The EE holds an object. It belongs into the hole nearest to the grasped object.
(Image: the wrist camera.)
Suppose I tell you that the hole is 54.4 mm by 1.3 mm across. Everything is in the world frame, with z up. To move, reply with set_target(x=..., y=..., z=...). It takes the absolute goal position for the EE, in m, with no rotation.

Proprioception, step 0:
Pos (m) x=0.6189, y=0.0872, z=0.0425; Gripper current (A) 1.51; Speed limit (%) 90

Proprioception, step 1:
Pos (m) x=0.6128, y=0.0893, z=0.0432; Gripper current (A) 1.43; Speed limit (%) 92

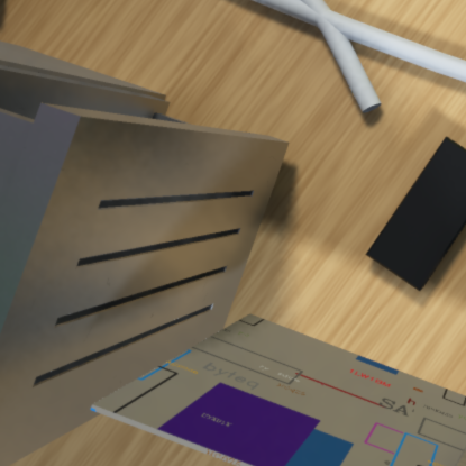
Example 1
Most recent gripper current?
1.43 A
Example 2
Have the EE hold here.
set_target(x=0.6128, y=0.0893, z=0.0432)
